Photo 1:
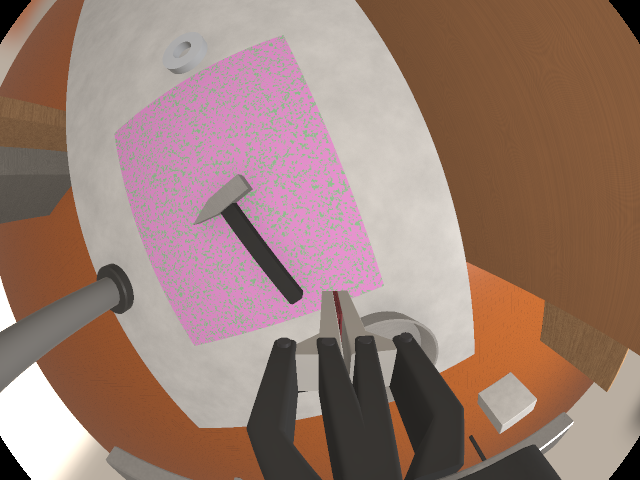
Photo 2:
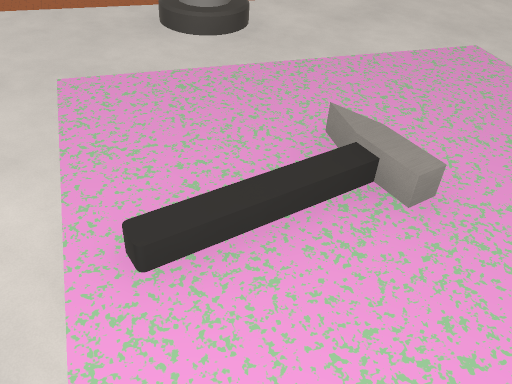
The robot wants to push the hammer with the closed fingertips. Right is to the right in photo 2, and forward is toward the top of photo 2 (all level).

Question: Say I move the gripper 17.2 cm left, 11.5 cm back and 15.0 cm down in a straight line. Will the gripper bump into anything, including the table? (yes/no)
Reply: no
